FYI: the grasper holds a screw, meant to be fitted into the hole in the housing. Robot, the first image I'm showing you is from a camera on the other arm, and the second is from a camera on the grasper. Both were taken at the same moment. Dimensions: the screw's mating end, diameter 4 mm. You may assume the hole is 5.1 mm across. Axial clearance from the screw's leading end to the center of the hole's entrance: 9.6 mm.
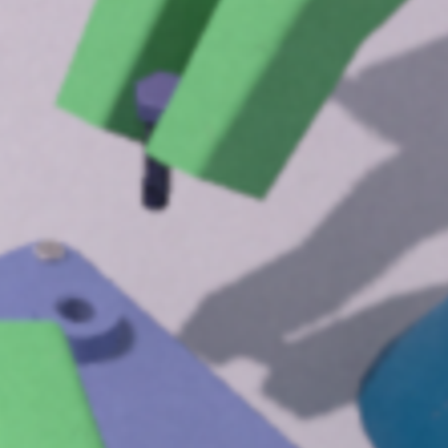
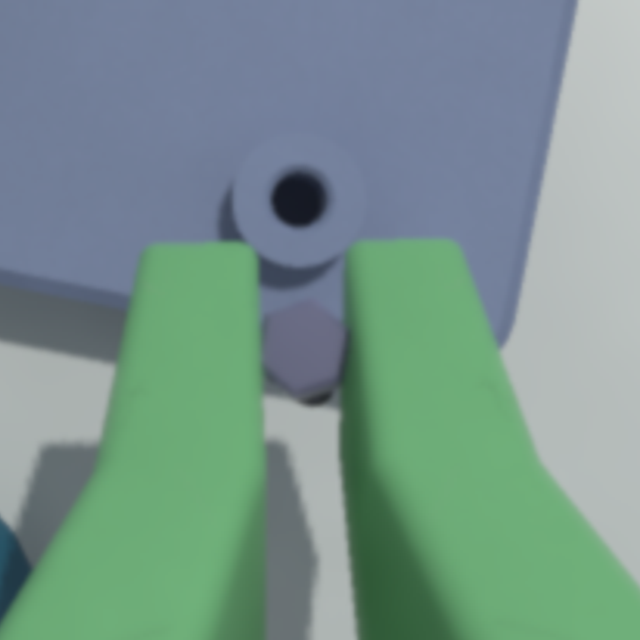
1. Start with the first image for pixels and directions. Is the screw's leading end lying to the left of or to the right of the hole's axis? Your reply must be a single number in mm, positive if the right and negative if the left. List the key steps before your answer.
Leading end at [155, 202], hole at [77, 307]
Gap along the axis ≈ 9.6 mm
Pushed straight in, it lands at [147, 257]
Its miss has a component of 63.3 px to the right
Scale that way ≈ 7.23 px/mm
Offset = 63.3 / 7.23 = 8.8 mm
So: 8.8
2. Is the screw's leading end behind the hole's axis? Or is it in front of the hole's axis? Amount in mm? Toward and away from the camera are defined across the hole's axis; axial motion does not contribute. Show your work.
Leading end at [155, 202], hole at [77, 307]
Gap along the axis ≈ 9.6 mm
Pushed straight in, it lands at [147, 257]
Its miss has a component of 57.9 px away from the viewer
Scale that way ≈ 4.52 px/mm
Offset = 57.9 / 4.52 = 12.8 mm
So: 12.8 mm behind
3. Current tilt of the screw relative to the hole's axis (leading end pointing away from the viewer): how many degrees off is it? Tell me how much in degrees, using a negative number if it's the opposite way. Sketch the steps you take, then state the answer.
If it were straight, the screw would be seen about 55° from end-on
It's seen about 43° from end-on
Its back end leans 55 - 43 = 12° toward the viewer, so its leading end points away from the viewer
So: 12
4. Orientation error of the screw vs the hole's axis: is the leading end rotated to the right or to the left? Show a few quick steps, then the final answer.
Leading end at [155, 202]
20 mm back along its center line: [162, 94]
If it were straight, that would be at [173, 75]
The difference has a component of 9.0 px to the left
At about 8.02 px/mm, that's 9.0 / 8.02 = 1.1 mm
Its back end leans asin(1.1 / 20) = 3° that way, so its leading end points to the right
So: Right
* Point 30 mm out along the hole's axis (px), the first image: [96, 119]
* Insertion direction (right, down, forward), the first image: [0.01, 0.76, 0.65]
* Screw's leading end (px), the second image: [312, 384]
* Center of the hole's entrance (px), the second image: [299, 199]
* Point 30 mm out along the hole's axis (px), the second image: [317, 185]
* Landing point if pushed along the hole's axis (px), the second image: [306, 375]
